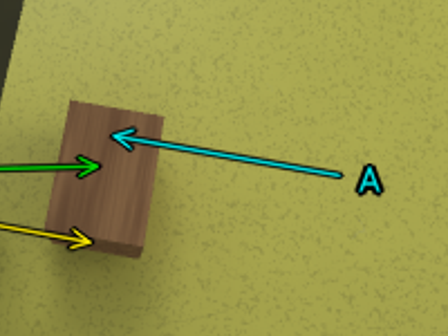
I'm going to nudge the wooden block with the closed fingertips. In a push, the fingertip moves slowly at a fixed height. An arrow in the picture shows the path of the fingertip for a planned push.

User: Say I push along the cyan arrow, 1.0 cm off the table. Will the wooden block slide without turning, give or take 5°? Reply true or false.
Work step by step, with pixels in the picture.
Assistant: The push goes from [339, 175] to [114, 136].
In the picture, it goes mostly left.
The center of mass is at [105, 182].
The push's line passes above the center of mass.
Pushing left, above the center of mass, turns it counterclockwise.
Answer: false
